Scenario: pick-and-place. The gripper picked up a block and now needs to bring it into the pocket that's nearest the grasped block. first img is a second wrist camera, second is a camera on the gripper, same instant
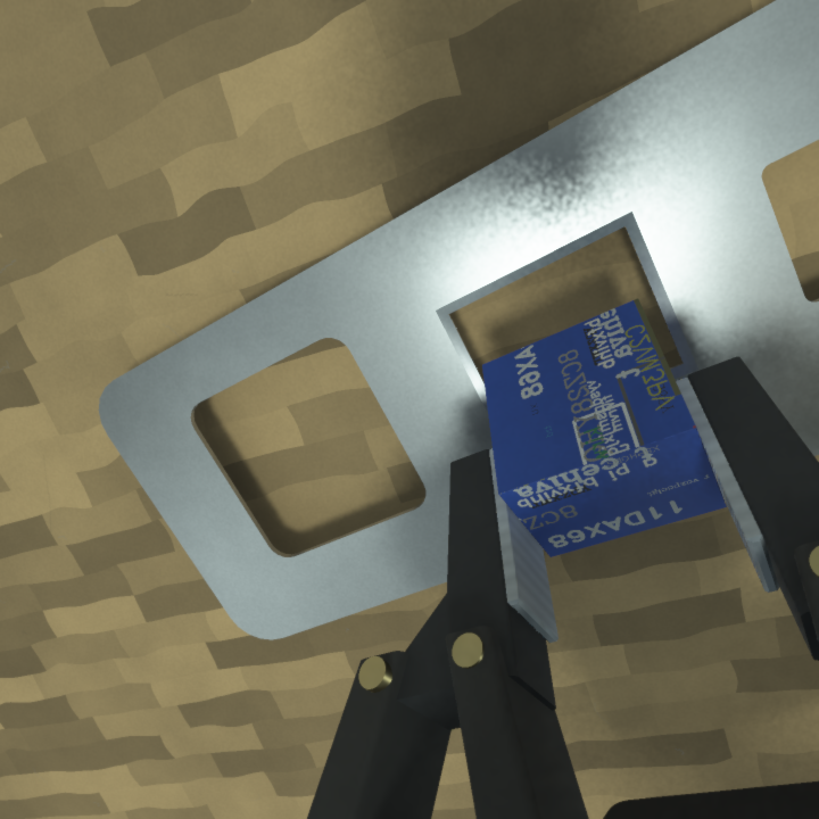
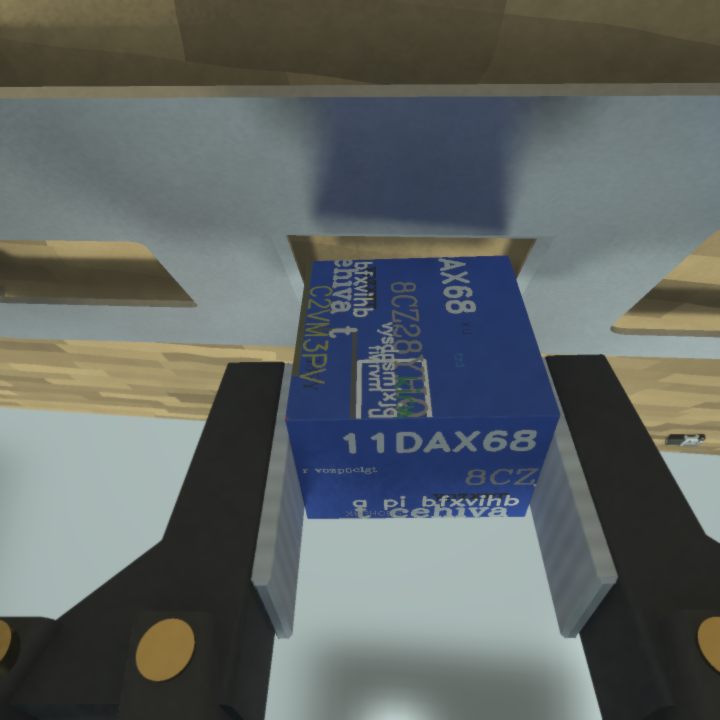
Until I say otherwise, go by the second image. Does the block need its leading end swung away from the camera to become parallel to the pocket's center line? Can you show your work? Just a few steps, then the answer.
If it were straight, the block would be seen about 68° from end-on
It's seen about 40° from end-on
Its back end leans 68 - 40 = 28° toward the camera, so its leading end points away from the camera
Answer: no
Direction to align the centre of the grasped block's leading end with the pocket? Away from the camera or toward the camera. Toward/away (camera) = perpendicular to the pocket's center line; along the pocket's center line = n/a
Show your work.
The second image: leading end at [405, 314], pocket at [406, 284]
The first image: leading end at [576, 371], pocket at [563, 339]
Let g be the gap along the axis, d the offset away from the second image's camera, and s the offset to the right in the second image
s ≈ 0.0 mm
In the second image it looks 4.8 mm out along the axis: 0.9 g + 0.43 d = 4.8
In the first image it looks 6.5 mm out along the axis: 0.23 g - 0.95 d + 0.22 s = 6.5
Solving: g = 7.7 mm, d = -5.0 mm
Answer: away
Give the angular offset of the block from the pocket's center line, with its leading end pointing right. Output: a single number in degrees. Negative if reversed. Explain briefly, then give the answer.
Leading end at [405, 314]
30 mm back along its center line: [417, 471]
If it were straight, that would be at [400, 504]
The difference has a component of 14.9 px right
At about 7.47 px/mm, that's 14.9 / 7.47 = 2.0 mm
Its back end leans asin(2.0 / 30) = 4° that way, so its leading end points left
Answer: -4
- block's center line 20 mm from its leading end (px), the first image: [599, 450]
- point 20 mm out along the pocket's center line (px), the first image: [569, 365]
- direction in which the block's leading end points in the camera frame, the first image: [0.00, -0.72, 0.70]
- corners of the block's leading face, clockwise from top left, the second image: [307, 260], [508, 254], [489, 359], [321, 363]
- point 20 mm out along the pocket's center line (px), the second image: [403, 394]
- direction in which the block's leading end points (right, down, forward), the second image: [0.01, -0.71, 0.71]
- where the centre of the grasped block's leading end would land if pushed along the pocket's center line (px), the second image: [407, 271]
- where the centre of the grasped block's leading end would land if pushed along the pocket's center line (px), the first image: [574, 360]
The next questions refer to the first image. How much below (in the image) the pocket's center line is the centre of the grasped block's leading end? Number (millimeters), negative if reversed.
4.4
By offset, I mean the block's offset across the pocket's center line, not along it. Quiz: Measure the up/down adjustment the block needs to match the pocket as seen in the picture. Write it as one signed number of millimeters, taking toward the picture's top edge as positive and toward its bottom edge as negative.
+4.4 mm
